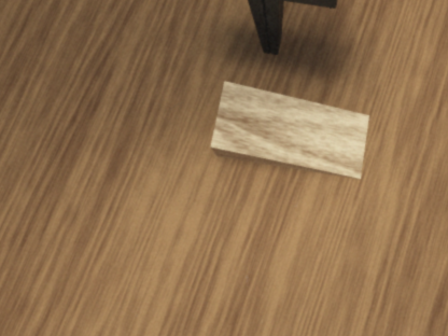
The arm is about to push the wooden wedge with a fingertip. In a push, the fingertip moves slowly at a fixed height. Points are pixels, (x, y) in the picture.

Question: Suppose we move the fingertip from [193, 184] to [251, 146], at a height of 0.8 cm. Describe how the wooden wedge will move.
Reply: It slides, and turns clockwise by about 10° (seen from above).
